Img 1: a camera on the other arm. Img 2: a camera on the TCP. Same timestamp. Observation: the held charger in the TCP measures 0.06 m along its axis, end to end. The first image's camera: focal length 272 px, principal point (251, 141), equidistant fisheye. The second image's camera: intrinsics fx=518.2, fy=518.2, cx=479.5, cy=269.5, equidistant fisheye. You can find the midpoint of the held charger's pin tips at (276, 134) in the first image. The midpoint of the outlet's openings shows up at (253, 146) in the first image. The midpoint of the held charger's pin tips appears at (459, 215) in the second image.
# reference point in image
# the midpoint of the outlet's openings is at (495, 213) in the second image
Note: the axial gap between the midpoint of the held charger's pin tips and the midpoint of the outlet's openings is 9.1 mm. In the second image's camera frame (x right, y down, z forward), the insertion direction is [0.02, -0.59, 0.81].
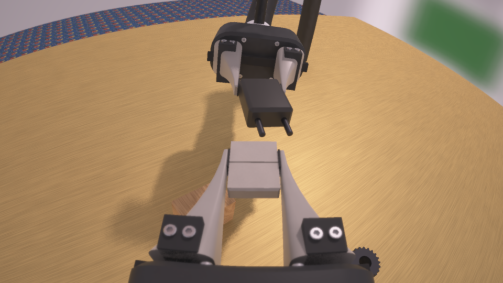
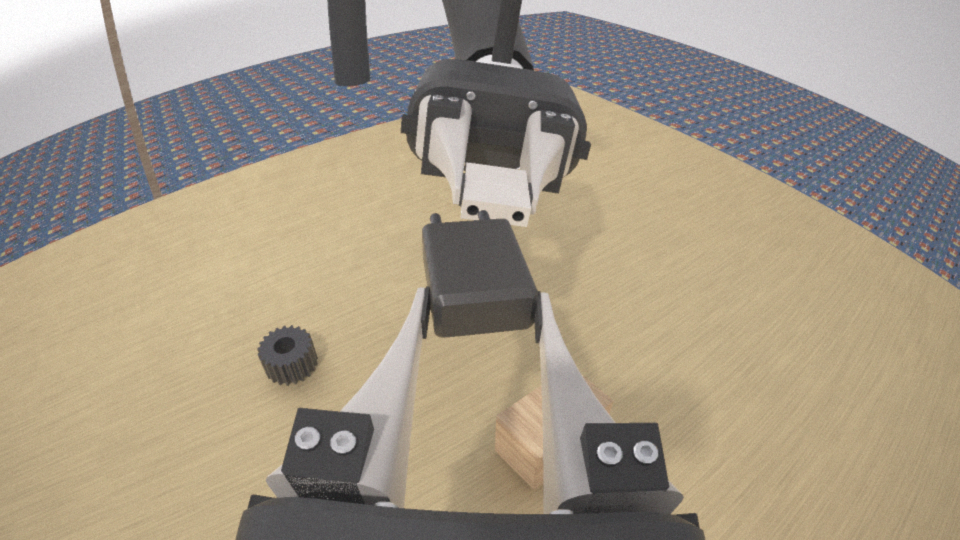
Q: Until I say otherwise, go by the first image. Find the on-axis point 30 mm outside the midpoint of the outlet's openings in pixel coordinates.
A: (253, 117)
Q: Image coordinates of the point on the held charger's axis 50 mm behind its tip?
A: (260, 93)
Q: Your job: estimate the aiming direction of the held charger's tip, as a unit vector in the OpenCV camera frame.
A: [0.19, 0.67, -0.71]
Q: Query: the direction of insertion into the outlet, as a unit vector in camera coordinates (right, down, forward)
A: [0.00, 0.68, -0.73]
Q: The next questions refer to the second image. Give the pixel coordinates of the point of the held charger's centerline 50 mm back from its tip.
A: (481, 296)
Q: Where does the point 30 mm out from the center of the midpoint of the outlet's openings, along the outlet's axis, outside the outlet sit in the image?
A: (496, 254)
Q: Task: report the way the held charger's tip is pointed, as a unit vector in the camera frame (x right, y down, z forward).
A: [-0.17, -0.60, 0.78]
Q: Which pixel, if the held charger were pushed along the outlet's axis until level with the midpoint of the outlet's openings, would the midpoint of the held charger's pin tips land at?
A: (460, 204)
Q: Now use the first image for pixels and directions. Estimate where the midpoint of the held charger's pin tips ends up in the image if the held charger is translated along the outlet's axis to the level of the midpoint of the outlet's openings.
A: (277, 144)
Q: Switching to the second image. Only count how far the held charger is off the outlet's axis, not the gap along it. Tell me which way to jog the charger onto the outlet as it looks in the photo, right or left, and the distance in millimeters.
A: Right, 14.7 millimeters
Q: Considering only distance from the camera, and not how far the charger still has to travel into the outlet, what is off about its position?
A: It is too close to the camera
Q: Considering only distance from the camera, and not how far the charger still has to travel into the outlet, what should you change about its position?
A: Move it farther from the camera
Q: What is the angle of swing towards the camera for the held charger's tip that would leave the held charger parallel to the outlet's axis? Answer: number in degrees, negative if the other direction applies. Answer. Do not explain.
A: -0.7
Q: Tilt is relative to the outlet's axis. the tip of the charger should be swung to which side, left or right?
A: right
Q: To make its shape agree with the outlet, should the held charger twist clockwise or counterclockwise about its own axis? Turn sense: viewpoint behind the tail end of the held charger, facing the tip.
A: Clockwise
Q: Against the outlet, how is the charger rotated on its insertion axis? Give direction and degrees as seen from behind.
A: Anticlockwise 6.4°
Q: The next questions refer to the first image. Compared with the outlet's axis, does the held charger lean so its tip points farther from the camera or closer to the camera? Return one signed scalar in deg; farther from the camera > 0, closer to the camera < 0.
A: 1.2
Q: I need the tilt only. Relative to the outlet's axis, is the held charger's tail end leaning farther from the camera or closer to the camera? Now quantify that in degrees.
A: Closer, 1.2 degrees
